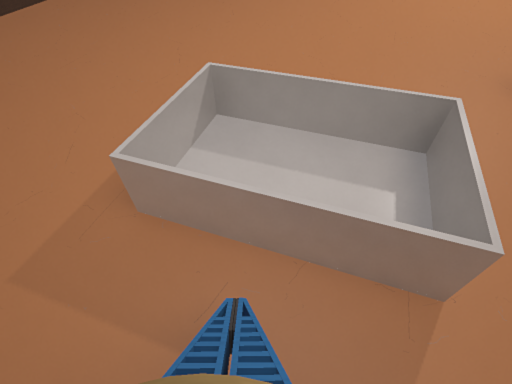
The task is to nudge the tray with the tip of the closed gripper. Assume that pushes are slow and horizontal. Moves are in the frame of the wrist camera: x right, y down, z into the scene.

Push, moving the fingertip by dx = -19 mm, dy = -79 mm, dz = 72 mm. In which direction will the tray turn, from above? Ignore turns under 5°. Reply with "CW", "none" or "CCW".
CW
